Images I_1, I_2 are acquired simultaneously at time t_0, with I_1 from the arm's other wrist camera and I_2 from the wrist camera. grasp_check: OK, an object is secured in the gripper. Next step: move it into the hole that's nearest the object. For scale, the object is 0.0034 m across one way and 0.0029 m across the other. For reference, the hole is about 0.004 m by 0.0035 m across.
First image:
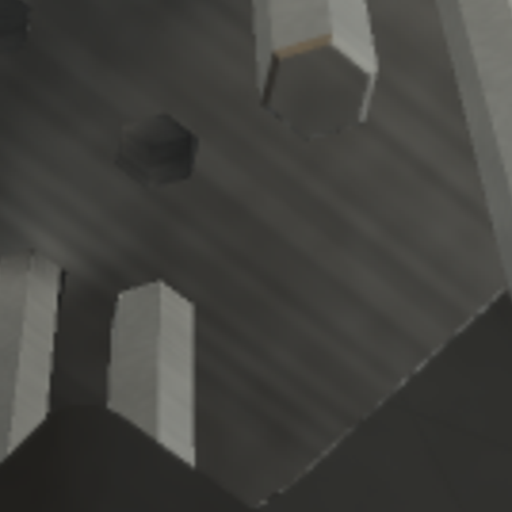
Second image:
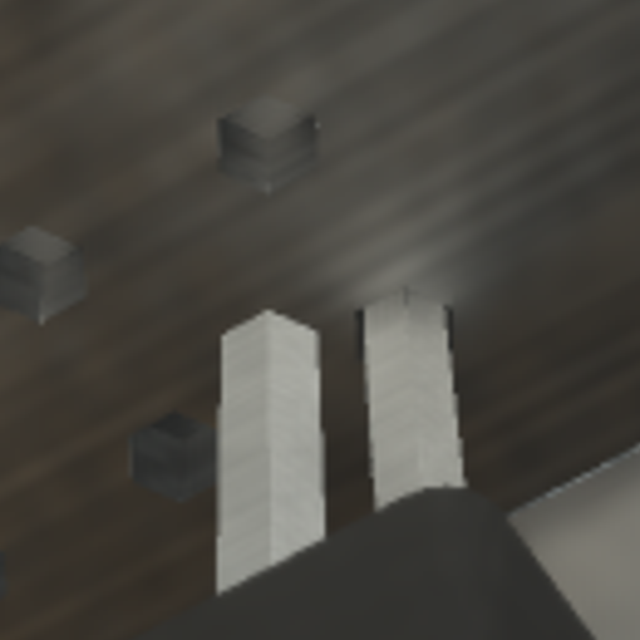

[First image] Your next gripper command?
It's lined up and straight, so push it straight in.
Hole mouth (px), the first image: [157, 151]
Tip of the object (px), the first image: [152, 313]
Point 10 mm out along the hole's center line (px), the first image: [154, 269]
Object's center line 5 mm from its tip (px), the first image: [150, 386]
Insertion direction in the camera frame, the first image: [-0.01, -0.41, 0.91]
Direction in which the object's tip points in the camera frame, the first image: [-0.01, -0.41, 0.91]
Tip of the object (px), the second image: [270, 353]
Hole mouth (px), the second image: [267, 144]
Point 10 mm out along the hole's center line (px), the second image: [268, 296]
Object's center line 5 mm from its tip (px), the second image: [271, 448]
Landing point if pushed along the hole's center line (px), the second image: [268, 146]
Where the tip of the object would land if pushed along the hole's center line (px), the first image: [155, 152]
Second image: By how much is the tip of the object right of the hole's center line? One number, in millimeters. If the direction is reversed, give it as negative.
0.0
